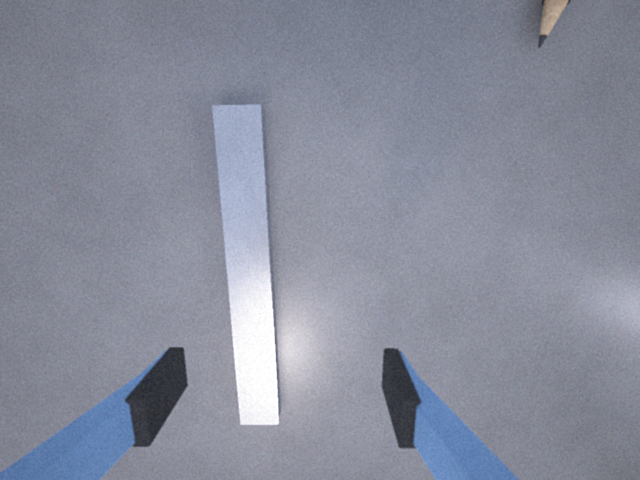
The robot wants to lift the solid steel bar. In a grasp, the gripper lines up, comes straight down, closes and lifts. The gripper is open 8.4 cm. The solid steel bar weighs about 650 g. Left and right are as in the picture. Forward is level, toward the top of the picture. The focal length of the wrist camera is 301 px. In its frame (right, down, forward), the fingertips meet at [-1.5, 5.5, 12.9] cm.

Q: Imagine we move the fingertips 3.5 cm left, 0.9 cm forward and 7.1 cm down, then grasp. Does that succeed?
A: No.

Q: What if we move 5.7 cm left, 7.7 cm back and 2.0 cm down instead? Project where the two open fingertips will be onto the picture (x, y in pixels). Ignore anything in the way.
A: [112, 466] and [264, 467]

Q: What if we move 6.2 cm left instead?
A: [43, 366] and [238, 367]

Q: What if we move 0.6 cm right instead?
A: [200, 366] and [396, 367]

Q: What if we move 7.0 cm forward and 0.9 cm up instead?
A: [155, 204] and [396, 206]

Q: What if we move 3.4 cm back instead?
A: [194, 431] and [379, 433]

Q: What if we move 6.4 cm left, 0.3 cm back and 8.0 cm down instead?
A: [145, 297] and [266, 297]

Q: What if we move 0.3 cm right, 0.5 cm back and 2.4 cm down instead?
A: [213, 346] and [377, 347]
